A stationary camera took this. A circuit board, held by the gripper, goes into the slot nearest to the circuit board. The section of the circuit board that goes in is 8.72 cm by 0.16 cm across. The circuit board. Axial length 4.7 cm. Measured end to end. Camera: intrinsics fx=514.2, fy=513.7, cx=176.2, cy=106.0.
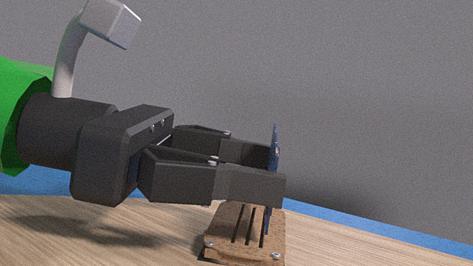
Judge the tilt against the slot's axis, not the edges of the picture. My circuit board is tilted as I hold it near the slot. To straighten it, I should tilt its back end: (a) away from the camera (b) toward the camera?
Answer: a
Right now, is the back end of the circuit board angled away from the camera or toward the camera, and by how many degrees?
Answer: Toward the camera, 6.1 degrees
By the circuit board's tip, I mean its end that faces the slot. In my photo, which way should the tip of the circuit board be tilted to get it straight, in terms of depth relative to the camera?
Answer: Toward the camera
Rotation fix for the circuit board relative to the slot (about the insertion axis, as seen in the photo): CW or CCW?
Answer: CW
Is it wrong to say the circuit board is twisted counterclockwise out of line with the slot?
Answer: No
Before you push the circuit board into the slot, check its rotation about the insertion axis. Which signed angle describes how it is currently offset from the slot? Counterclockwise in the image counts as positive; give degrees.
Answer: +2.7°
